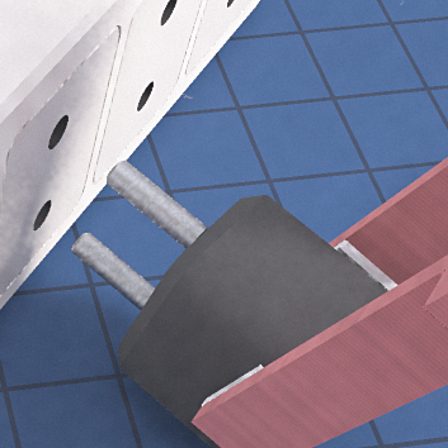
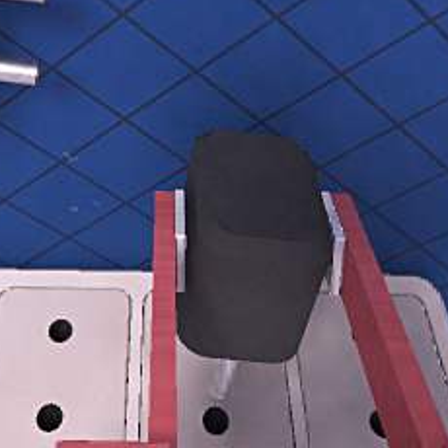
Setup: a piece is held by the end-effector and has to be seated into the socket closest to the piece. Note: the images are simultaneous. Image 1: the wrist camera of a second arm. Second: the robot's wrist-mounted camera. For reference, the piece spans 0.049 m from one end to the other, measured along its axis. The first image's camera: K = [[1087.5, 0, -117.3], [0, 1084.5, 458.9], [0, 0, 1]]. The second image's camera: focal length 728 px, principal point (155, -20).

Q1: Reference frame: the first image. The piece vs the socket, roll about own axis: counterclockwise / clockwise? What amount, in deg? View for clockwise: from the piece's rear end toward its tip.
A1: 0.0°
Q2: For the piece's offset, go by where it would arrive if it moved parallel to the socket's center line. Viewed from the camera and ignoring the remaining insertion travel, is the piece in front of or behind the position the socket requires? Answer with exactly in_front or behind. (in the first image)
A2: behind
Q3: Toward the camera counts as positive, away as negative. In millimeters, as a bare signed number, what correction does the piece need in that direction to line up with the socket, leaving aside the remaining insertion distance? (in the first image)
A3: 1.0
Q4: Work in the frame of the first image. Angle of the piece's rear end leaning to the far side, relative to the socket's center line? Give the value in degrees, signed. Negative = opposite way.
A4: +1.4
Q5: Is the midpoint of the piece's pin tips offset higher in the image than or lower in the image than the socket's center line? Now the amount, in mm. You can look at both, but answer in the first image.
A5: lower, 1.1 mm
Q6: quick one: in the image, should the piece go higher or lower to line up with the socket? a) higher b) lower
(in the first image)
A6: a
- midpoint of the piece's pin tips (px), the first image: (95, 207)
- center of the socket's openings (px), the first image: (50, 175)
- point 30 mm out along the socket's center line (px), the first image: (214, 260)
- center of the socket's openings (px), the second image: (213, 375)
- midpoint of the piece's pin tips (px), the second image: (216, 348)
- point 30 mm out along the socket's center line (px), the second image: (220, 304)
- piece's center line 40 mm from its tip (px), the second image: (252, 217)
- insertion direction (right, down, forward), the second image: [0.00, 0.80, 0.60]
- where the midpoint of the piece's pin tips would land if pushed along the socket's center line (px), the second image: (214, 368)
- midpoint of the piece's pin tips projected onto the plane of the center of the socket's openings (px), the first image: (48, 182)
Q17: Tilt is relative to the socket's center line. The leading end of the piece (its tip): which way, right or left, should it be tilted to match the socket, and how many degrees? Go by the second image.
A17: Right, 6.3°
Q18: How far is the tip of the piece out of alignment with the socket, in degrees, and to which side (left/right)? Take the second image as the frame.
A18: 6.3 degrees, left
